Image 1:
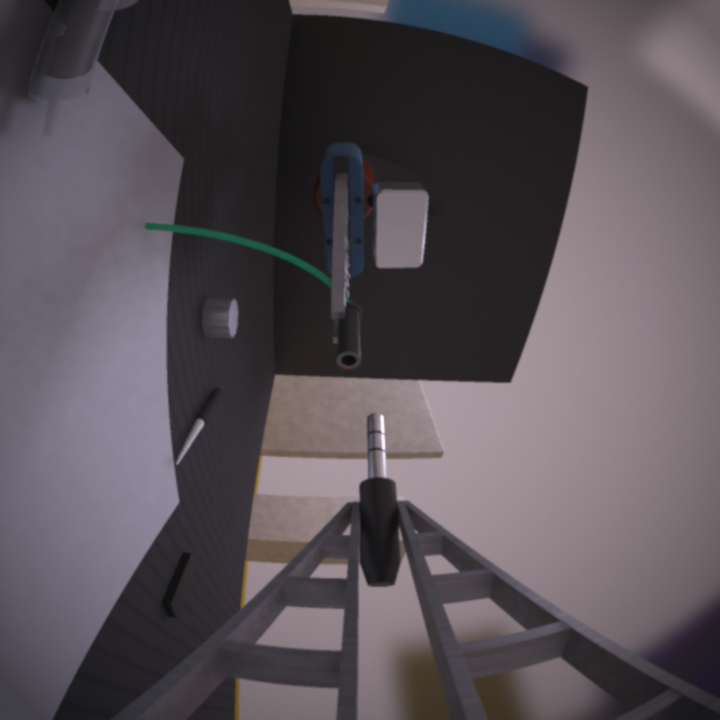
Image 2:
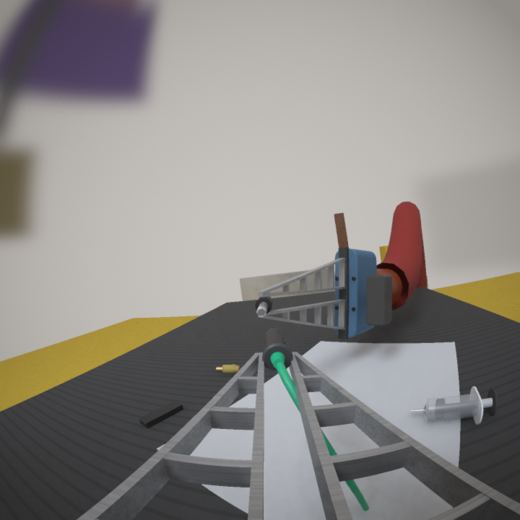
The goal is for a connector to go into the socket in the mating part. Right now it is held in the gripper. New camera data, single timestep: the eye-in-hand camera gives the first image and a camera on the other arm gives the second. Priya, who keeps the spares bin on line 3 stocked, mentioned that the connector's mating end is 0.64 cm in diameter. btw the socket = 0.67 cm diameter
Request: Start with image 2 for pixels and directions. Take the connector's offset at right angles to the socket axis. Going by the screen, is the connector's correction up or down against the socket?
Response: The correction is down on the screen.
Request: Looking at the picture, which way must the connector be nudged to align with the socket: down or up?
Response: Down
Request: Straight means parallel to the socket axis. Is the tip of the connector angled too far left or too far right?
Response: Too far left
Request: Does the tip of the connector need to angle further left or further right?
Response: Further right
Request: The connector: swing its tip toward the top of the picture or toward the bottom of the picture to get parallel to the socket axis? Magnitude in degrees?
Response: 1° down
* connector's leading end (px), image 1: [374, 416]
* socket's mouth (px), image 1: [348, 360]
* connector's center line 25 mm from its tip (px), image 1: [377, 472]
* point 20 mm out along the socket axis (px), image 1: [349, 398]
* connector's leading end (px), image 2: [261, 312]
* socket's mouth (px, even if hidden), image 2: [274, 337]
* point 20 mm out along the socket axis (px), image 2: [273, 328]
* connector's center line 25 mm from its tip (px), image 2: [263, 306]
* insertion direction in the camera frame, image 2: [0.00, -0.01, -1.00]
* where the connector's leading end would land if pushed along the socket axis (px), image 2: [260, 319]
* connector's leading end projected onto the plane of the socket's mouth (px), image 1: [371, 371]
